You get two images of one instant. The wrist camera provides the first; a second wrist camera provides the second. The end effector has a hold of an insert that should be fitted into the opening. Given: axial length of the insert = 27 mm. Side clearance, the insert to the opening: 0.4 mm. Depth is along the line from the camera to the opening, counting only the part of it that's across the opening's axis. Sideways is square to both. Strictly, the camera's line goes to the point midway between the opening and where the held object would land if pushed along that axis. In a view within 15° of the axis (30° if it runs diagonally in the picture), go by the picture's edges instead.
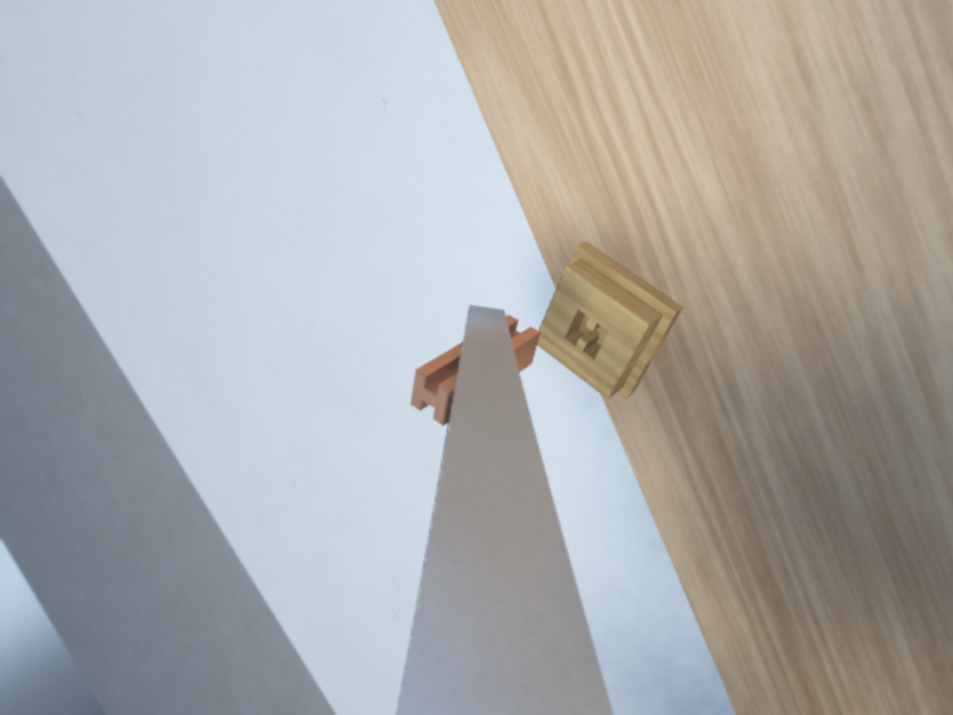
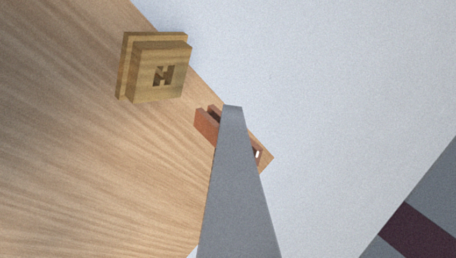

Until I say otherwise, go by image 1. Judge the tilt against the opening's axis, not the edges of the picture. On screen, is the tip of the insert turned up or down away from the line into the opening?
up

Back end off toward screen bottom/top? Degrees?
Toward screen bottom, 1.5°

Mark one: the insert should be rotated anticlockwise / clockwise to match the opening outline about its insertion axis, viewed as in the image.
clockwise

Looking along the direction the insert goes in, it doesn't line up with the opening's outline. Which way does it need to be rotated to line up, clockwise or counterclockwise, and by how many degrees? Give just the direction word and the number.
clockwise 7.9

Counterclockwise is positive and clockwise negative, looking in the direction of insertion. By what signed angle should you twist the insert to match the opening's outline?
-7.9°

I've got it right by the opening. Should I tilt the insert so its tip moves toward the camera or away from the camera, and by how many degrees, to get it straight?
Tip toward the camera, 1.7°

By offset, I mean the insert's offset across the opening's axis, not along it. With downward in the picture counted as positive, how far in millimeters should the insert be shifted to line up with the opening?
+6.2 mm
